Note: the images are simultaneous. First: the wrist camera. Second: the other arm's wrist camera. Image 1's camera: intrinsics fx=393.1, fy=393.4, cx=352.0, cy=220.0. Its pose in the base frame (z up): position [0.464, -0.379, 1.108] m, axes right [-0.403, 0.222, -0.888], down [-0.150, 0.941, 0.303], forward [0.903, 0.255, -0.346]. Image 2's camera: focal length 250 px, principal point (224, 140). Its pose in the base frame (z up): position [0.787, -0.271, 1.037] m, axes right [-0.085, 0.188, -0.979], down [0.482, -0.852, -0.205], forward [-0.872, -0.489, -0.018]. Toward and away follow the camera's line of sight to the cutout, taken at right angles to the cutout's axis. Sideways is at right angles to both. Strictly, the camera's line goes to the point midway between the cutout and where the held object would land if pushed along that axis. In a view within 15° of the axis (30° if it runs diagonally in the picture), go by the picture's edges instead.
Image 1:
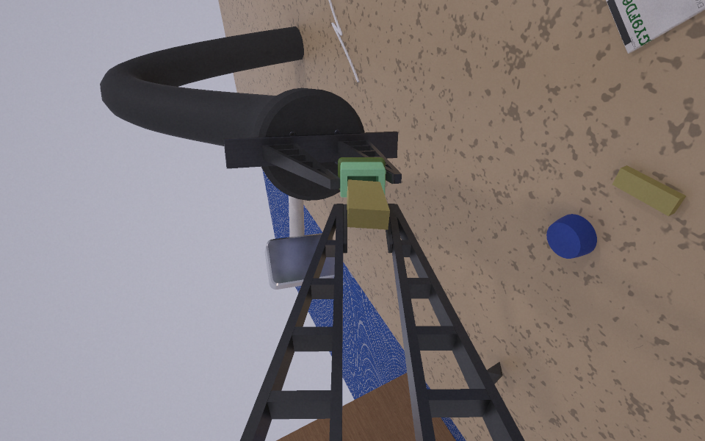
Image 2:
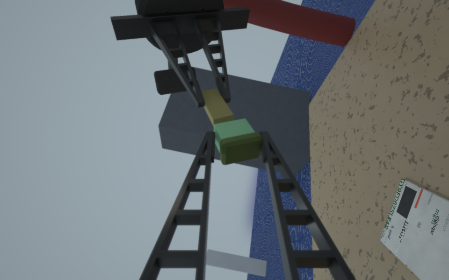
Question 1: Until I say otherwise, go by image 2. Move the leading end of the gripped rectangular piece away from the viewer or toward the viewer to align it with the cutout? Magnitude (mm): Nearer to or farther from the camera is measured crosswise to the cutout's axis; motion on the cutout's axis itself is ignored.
toward, 1 mm
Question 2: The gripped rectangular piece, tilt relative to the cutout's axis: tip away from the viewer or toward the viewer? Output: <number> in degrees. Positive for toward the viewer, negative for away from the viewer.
0
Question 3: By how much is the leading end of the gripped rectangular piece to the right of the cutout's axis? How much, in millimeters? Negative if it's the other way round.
-1
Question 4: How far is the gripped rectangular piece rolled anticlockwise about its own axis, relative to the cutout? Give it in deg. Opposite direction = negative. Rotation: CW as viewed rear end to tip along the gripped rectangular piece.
-4
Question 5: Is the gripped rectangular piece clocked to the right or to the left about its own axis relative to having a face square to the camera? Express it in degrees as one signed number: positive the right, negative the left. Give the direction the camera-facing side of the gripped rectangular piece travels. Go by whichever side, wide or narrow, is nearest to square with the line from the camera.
20
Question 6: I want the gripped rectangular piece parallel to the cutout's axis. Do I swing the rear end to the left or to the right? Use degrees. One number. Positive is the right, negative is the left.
0
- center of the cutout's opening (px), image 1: (362, 183)
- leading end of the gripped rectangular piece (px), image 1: (363, 188)
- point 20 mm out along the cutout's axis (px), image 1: (364, 194)
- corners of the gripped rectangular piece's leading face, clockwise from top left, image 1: (348, 179), (380, 181), (378, 196), (346, 194)
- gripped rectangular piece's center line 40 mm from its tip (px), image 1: (368, 216)
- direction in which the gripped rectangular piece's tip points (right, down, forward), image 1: [-0.02, -0.34, 0.94]
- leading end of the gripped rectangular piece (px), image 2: (223, 121)
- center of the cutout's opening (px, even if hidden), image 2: (229, 129)
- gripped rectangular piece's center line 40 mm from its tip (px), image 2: (208, 95)
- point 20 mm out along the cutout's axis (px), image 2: (220, 114)
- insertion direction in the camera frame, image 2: [0.31, 0.59, -0.74]
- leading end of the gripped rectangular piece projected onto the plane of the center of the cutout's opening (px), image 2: (229, 130)
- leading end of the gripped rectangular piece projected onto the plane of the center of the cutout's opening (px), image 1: (362, 182)
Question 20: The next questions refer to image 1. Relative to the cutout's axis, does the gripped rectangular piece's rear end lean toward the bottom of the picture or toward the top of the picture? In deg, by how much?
0°
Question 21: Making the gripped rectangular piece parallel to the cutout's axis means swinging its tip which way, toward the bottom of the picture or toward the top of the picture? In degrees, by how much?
0°
